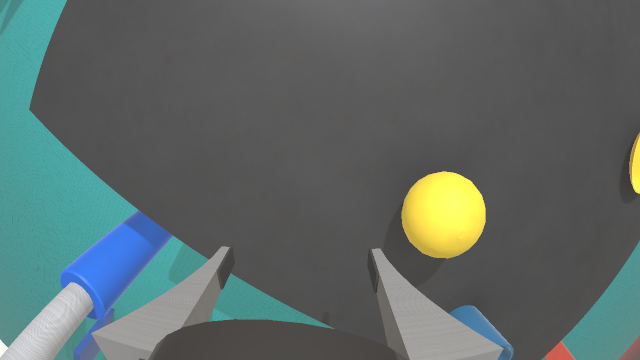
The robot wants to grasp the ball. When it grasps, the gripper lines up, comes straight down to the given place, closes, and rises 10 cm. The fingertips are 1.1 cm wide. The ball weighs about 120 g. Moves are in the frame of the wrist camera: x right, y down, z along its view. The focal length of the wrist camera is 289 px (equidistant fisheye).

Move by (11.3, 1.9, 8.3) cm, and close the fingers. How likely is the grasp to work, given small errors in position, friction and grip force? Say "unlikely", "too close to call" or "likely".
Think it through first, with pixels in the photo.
Open fingertips: (403, 250) and (475, 245)
Their height above the table: 4.6 cm
Way in: clear.
The fingers overlap it by 1.9 cm from their tips.
They meet a corner or a slope.
That's too steep for friction to hold.
Answer: unlikely
